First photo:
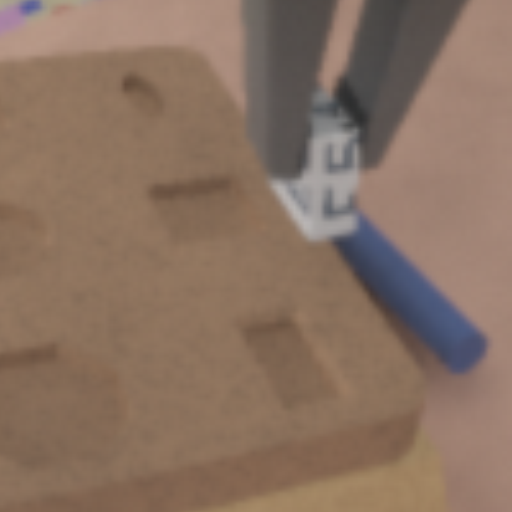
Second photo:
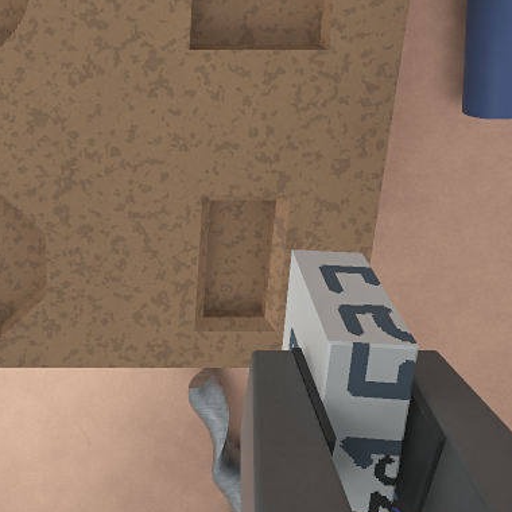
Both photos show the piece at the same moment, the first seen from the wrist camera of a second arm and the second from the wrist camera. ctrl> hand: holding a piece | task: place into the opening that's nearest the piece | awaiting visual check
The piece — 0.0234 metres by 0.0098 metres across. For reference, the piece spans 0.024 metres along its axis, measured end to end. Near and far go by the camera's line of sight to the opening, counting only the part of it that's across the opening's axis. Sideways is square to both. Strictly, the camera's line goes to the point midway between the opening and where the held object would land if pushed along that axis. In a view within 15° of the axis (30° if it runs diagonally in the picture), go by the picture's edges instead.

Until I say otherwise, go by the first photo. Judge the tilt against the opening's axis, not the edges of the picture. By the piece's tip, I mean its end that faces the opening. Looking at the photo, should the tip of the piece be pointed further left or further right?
It should be pointed further left.
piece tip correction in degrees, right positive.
-7
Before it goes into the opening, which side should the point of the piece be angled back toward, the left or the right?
It should be angled back toward the left.
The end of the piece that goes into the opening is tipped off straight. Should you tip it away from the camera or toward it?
toward
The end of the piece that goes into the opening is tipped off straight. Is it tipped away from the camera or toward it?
away
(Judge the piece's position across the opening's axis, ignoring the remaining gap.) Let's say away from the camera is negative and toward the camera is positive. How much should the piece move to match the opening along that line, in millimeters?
+9.4 mm
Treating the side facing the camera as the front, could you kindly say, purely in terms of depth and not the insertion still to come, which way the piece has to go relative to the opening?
Toward the front
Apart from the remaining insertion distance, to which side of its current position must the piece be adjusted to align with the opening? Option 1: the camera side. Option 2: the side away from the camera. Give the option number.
1
